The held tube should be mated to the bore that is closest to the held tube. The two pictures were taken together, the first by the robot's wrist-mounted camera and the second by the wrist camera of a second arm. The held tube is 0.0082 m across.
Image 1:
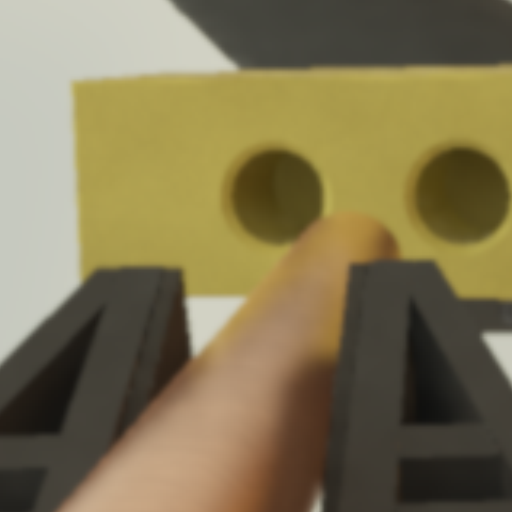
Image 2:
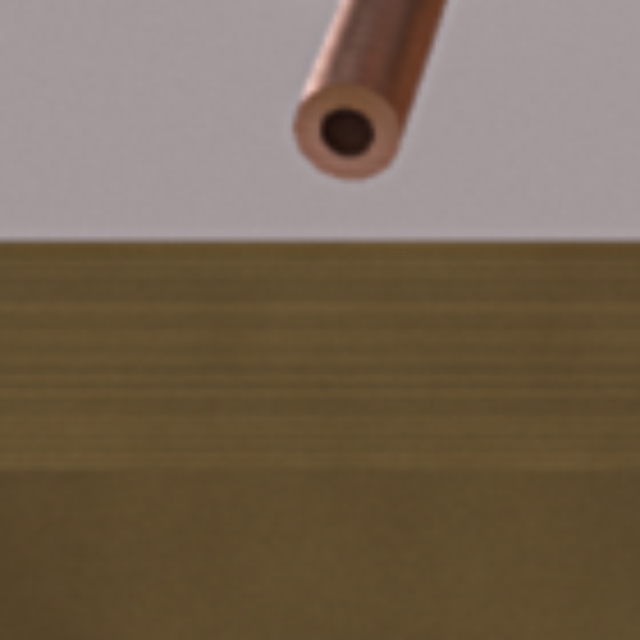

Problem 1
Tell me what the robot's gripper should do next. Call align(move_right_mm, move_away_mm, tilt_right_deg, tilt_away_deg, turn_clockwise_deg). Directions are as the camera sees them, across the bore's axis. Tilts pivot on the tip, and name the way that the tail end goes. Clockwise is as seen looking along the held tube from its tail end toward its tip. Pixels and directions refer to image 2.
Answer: align(3.4, 2.9, -11, 0, 0)
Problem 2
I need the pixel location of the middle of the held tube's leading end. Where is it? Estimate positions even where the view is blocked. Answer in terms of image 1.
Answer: (348, 265)
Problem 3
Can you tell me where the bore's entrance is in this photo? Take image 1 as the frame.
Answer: (460, 197)
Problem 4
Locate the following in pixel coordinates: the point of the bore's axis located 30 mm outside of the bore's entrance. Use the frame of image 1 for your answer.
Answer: (372, 237)
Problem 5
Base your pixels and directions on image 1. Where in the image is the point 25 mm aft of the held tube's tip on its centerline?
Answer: (315, 320)
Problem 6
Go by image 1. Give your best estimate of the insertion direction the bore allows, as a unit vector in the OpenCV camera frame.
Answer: [0.16, -0.09, 0.98]
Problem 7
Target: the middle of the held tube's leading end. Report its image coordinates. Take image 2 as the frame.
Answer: (347, 132)
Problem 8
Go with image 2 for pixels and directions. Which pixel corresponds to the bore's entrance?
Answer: (400, 350)
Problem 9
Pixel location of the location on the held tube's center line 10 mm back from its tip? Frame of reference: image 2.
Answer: (370, 68)
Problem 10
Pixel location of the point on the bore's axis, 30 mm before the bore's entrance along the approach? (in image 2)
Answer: (392, 126)
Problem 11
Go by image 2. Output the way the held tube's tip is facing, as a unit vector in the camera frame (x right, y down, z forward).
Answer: [-0.19, 0.63, -0.75]
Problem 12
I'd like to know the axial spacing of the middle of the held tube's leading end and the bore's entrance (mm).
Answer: 24.0
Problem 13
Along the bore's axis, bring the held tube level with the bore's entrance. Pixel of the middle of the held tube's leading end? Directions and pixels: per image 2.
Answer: (348, 314)
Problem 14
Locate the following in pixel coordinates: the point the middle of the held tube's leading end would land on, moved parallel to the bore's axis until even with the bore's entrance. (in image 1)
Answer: (422, 229)
